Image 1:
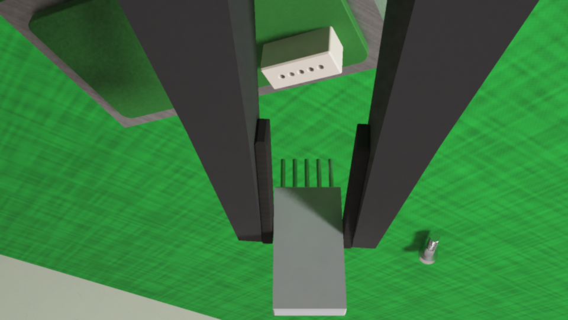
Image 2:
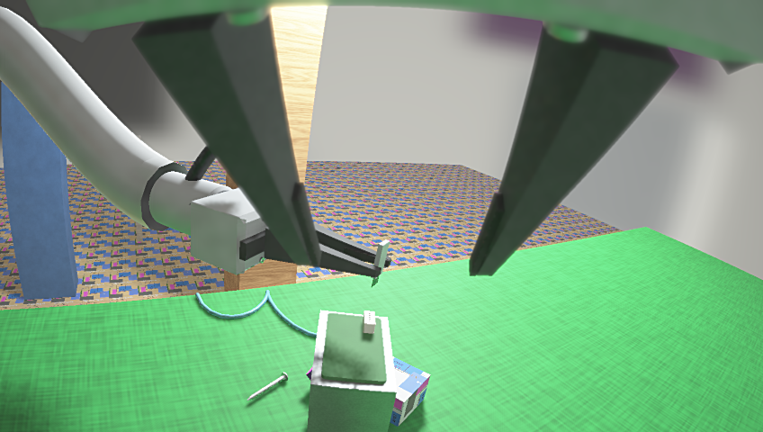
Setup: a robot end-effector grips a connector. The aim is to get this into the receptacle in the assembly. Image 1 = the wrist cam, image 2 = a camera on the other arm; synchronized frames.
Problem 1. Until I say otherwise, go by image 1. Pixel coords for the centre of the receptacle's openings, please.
(300, 72)
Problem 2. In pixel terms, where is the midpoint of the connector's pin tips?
(306, 159)
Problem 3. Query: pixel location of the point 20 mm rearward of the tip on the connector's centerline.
(308, 247)
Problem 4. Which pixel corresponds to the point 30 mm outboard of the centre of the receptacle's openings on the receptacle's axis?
(291, 179)
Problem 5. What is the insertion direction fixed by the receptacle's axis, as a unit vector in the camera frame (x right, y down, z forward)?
[0.08, -0.84, 0.54]
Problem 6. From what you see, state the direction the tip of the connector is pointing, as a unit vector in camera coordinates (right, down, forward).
[0.00, -0.86, 0.50]
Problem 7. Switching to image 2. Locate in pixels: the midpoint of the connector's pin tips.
(374, 284)
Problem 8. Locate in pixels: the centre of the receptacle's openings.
(369, 317)
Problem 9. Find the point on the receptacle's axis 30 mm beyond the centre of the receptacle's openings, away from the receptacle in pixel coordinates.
(375, 281)
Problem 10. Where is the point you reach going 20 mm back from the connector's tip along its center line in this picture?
(380, 259)
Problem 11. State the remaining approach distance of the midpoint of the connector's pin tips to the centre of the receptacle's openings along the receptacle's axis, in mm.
25.7 mm
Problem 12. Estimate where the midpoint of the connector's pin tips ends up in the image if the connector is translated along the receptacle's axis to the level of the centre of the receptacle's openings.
(369, 314)
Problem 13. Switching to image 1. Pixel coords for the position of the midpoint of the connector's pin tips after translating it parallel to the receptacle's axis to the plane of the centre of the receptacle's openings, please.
(313, 68)
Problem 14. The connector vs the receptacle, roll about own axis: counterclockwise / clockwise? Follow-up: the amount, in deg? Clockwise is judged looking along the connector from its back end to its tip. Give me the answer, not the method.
25 deg clockwise
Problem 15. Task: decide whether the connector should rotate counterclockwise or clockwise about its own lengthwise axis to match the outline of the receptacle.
Counterclockwise
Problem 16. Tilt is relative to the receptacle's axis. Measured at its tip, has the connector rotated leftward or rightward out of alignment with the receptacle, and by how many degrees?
Leftward, 5°
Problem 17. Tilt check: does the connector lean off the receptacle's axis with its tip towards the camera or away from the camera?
Towards
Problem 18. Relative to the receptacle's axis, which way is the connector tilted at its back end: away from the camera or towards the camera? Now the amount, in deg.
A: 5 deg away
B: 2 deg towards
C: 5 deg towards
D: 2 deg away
D
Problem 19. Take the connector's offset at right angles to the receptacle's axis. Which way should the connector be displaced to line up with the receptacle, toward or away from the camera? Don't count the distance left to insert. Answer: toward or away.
away
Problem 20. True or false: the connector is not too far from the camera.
True
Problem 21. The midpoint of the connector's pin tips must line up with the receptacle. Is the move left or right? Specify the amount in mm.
3.0 mm left
